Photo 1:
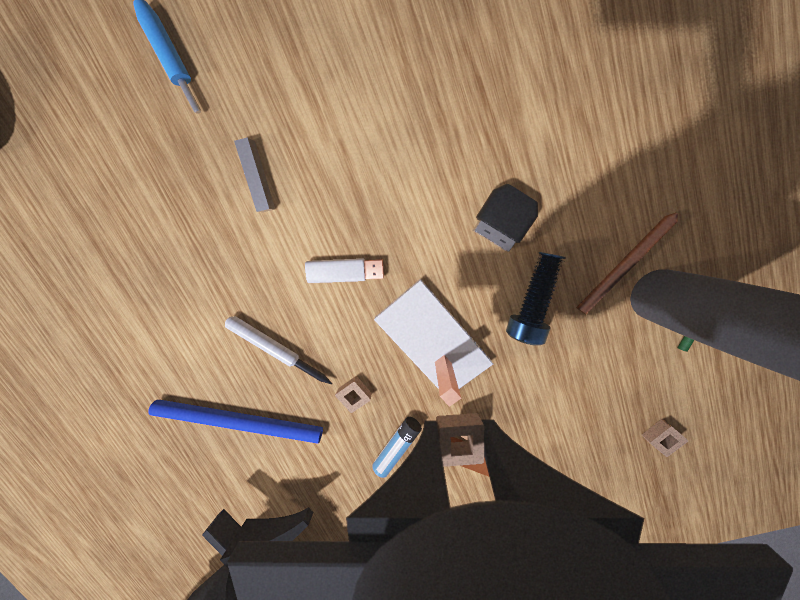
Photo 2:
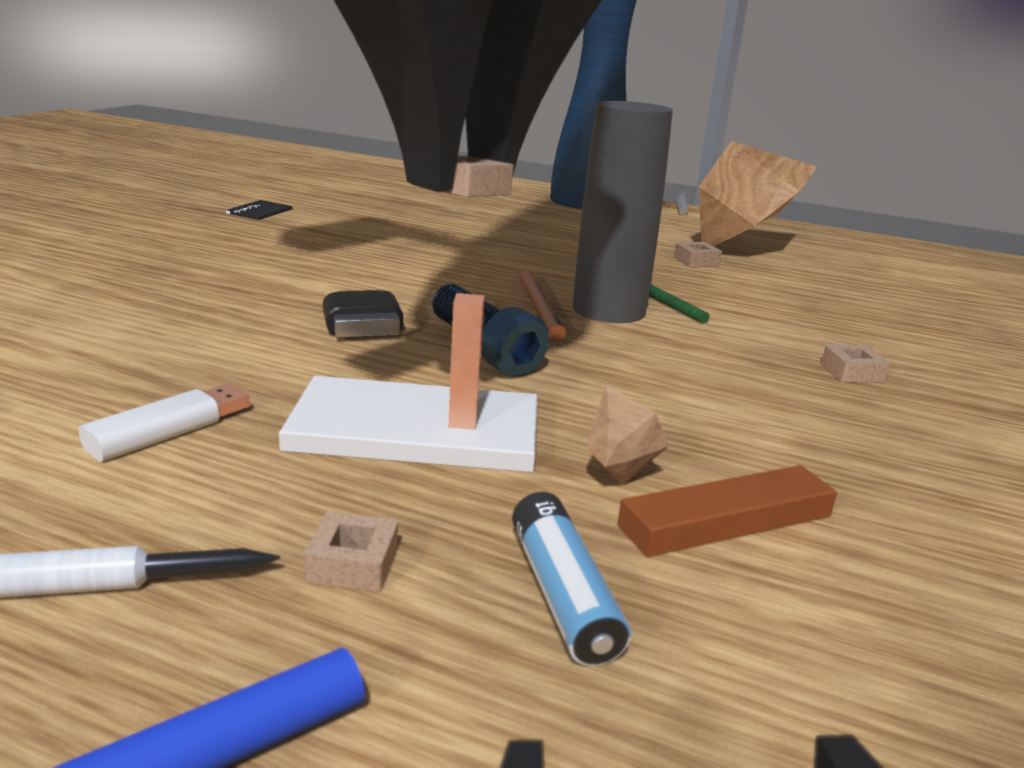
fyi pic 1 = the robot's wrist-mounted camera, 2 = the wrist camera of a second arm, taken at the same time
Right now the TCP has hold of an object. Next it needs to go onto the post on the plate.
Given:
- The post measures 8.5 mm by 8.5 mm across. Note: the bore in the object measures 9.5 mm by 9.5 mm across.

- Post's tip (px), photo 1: (450, 397)
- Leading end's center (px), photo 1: (457, 432)
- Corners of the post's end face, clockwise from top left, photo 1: (439, 396), (451, 387), (461, 398), (449, 406)
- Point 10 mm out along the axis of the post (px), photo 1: (453, 408)
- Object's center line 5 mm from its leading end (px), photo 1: (459, 440)
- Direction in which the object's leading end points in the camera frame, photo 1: [-0.05, -0.21, 0.98]
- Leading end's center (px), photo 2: (465, 191)
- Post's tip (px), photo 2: (469, 299)
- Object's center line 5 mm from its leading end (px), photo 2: (466, 173)
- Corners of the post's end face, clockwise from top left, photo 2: (456, 293), (484, 295), (482, 305), (453, 302)
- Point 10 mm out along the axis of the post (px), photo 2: (470, 266)
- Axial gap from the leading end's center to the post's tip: 31.9 mm
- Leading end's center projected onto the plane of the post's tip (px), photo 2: (460, 297)
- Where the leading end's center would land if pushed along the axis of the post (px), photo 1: (448, 392)
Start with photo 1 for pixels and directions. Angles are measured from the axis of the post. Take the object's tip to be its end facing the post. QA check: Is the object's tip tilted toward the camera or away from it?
The tip is tilted 2° away from the camera.
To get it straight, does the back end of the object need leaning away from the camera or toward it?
Away from the camera
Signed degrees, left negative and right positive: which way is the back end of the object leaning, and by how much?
+6°
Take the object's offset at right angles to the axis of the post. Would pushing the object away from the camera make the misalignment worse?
No
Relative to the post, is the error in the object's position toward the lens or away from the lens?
Toward the lens
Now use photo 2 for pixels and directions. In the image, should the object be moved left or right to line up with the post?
Right
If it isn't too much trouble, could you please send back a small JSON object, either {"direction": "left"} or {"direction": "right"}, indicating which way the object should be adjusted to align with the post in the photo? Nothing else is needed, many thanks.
{"direction": "right"}
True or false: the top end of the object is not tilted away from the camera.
False
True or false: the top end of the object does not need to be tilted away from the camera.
True
